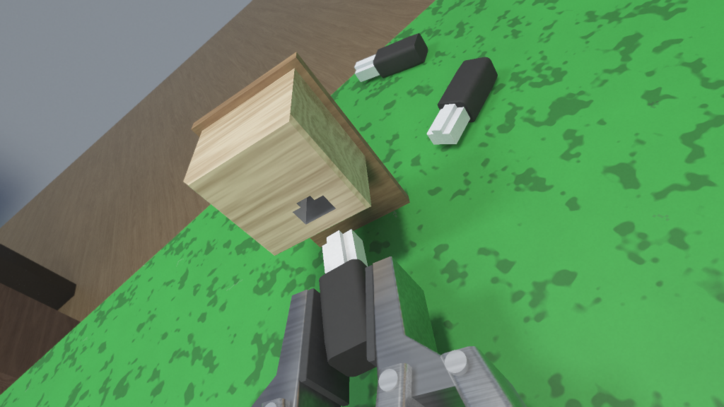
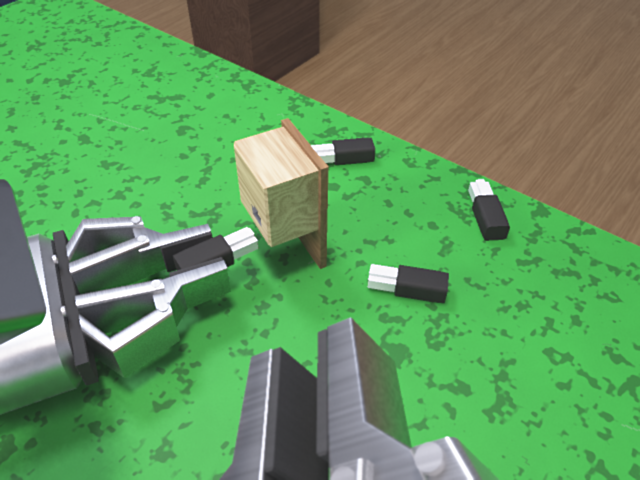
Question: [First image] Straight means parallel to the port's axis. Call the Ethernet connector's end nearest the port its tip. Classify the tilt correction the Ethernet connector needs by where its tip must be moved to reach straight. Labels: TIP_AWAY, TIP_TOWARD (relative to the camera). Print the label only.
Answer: TIP_TOWARD
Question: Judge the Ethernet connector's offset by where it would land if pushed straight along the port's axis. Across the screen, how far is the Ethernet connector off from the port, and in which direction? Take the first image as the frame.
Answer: 8.8 mm to the right
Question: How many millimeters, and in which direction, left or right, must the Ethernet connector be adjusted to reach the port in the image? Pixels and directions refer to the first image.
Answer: 8.8 mm, left
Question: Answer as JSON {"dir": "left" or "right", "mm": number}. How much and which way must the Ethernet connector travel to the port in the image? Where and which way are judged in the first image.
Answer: {"dir": "left", "mm": 8.8}
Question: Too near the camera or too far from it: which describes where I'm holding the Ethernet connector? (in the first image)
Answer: Too far from it.
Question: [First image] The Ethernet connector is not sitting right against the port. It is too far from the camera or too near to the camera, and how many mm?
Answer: Too far from the camera, by 11.4 mm.
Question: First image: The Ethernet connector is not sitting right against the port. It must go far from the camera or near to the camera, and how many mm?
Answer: Near to the camera, by 11.4 mm.
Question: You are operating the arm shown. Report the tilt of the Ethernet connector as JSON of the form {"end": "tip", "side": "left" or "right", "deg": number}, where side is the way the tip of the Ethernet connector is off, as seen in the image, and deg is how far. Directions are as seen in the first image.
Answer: {"end": "tip", "side": "left", "deg": 4}
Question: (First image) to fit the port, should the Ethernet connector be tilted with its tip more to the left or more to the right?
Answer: right
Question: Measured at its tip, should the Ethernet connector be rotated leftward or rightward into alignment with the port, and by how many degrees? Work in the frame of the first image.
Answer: Rightward, 4°
